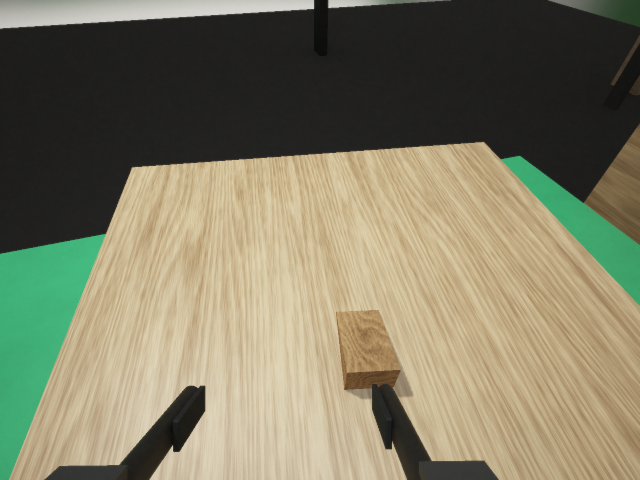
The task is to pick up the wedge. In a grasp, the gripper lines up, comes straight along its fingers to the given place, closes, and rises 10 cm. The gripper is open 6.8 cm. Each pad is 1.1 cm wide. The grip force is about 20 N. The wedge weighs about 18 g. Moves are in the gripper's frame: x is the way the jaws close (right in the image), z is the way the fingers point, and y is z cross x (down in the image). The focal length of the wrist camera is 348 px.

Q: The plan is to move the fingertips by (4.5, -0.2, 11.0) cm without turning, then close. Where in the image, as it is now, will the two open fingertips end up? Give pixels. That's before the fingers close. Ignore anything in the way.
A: (314, 325) and (407, 325)

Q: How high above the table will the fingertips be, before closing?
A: 1.3 cm

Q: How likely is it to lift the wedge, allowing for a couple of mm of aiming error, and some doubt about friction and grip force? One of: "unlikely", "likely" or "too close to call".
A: too close to call

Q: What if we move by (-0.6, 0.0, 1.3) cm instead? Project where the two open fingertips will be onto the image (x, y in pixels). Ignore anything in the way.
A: (200, 384) and (352, 383)

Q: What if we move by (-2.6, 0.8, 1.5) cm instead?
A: (158, 399) and (309, 398)

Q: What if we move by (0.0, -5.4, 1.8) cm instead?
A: (217, 263) and (365, 263)

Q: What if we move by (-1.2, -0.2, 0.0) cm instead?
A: (175, 392) and (342, 391)
